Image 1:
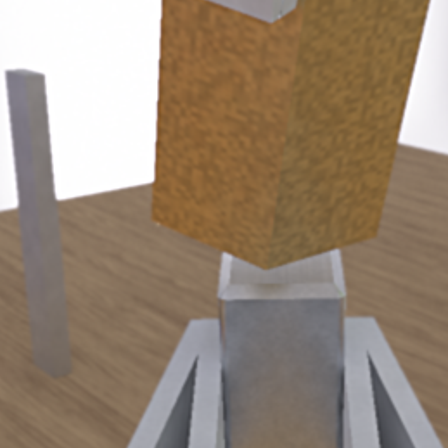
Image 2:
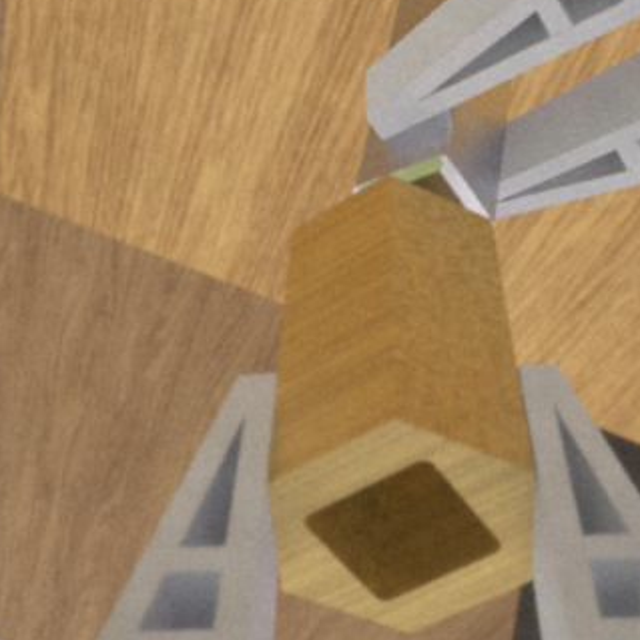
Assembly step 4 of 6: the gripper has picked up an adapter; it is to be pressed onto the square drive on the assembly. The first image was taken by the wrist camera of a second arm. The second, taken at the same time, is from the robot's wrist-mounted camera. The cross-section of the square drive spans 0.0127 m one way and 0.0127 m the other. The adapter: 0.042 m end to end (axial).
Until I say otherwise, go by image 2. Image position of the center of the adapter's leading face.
(394, 271)
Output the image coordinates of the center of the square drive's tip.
(423, 214)
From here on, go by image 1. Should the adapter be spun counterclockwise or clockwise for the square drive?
Clockwise
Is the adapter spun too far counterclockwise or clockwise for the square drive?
Counterclockwise
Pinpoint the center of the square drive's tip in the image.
(281, 262)
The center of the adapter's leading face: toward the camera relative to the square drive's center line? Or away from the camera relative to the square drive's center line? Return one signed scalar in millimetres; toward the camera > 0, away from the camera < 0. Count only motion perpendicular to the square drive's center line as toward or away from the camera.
-4
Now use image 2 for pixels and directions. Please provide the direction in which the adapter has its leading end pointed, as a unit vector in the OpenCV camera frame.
[0.00, -0.59, 0.81]
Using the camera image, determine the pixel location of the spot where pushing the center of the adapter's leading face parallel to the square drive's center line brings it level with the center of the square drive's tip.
(401, 234)
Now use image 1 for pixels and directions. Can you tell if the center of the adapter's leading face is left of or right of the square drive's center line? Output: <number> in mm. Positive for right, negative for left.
-2
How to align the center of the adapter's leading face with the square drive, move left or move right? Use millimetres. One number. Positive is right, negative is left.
2
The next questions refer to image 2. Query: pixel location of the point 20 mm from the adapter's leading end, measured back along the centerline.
(397, 377)
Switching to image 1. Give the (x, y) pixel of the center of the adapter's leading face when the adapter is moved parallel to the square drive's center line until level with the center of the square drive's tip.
(264, 247)
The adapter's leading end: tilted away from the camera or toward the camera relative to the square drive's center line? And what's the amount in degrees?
away, 15°
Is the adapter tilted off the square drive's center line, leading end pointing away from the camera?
yes
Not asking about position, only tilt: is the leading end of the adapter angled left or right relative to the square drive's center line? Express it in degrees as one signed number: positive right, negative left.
-7
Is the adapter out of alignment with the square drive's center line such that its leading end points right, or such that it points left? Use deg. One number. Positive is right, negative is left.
-7
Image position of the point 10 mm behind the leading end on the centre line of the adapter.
(274, 109)
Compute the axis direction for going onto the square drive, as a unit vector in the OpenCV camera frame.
[0.02, 0.90, 0.44]
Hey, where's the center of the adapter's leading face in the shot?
(263, 193)
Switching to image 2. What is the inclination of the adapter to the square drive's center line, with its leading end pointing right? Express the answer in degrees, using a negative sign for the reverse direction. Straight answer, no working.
-7
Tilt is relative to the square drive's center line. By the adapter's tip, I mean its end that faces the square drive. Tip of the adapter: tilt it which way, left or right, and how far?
7° to the right
